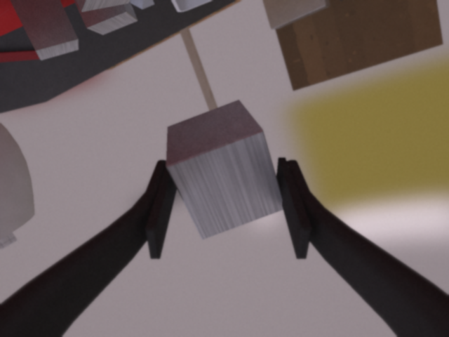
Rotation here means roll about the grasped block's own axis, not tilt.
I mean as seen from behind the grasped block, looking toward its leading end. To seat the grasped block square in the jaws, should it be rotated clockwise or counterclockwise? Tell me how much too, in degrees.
clockwise, 19°
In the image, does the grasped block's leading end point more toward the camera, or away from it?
away
